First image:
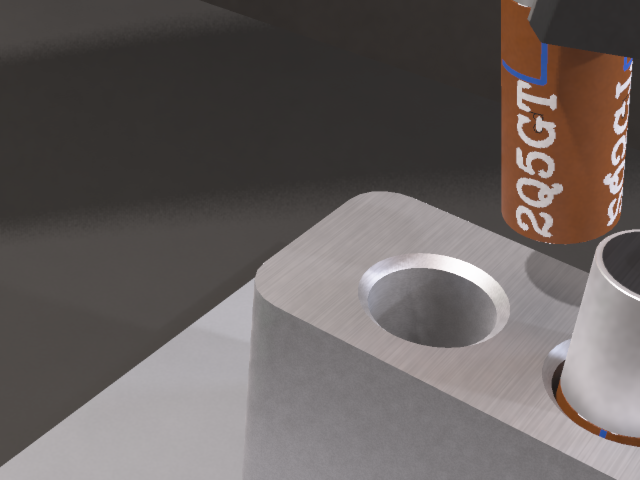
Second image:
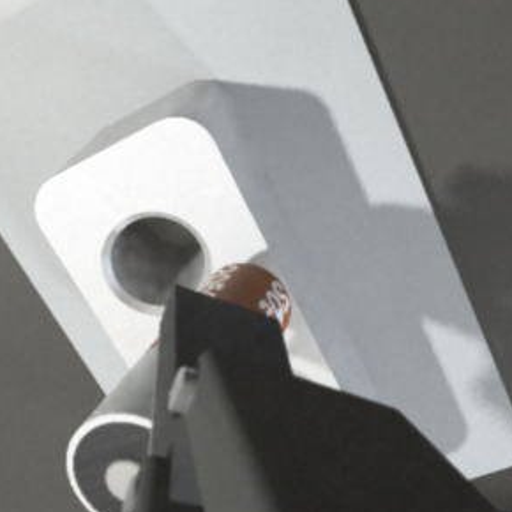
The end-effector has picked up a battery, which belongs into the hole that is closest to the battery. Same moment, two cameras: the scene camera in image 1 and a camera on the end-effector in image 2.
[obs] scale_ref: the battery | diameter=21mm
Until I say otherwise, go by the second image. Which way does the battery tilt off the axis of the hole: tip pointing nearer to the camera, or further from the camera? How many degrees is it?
Further, 1°

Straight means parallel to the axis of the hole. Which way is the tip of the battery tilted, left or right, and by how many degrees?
Right, 10 degrees

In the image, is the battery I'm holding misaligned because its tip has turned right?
Yes

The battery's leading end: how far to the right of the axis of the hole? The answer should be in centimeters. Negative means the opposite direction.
2.27

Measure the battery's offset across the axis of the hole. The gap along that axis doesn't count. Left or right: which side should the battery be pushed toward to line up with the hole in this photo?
left
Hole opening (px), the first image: [433, 297]
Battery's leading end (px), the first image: [560, 210]
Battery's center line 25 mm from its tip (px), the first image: [565, 88]
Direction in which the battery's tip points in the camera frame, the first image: [0.10, 0.80, 0.59]
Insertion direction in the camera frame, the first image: [-0.09, 0.82, 0.57]
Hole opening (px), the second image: [156, 265]
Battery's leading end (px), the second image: [245, 306]
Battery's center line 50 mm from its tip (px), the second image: [174, 413]
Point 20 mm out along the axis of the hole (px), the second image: [140, 300]
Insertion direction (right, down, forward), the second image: [0.13, -0.48, 0.87]
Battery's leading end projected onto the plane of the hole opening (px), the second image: [249, 279]
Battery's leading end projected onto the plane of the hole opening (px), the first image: [543, 278]

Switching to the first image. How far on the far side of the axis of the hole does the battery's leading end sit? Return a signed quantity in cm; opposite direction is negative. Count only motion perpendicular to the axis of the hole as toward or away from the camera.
1.32

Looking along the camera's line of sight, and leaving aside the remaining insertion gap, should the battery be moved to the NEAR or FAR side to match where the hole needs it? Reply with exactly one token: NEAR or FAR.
NEAR
